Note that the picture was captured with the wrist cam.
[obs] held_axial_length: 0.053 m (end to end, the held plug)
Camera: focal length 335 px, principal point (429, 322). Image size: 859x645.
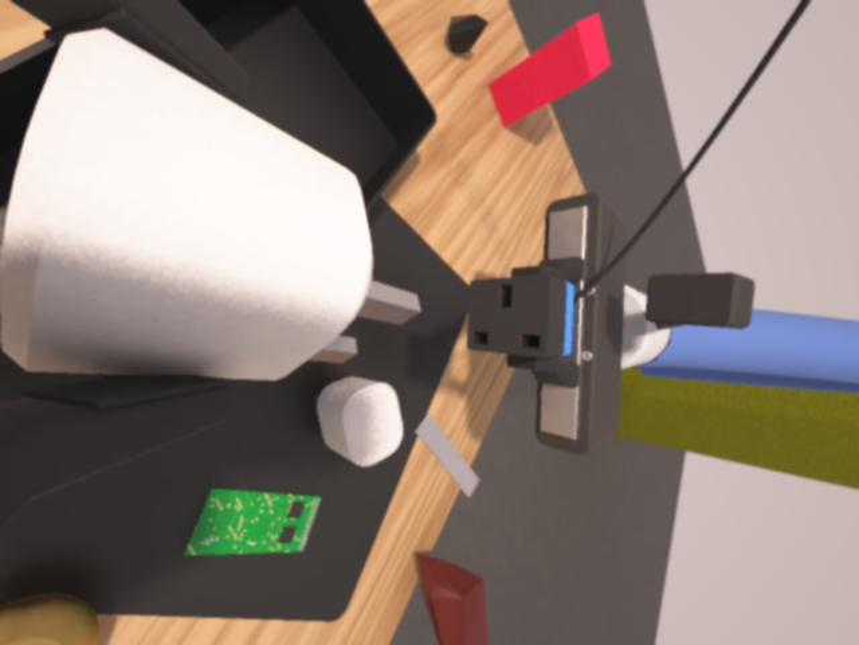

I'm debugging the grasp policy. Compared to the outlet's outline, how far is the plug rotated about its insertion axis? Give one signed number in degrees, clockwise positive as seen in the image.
-27.8°
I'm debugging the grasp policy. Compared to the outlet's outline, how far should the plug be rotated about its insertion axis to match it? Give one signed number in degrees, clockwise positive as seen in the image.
27.8°
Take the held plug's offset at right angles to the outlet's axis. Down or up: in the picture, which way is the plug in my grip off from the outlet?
up
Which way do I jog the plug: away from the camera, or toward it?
away
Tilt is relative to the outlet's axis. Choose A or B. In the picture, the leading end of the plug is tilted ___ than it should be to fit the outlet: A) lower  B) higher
A
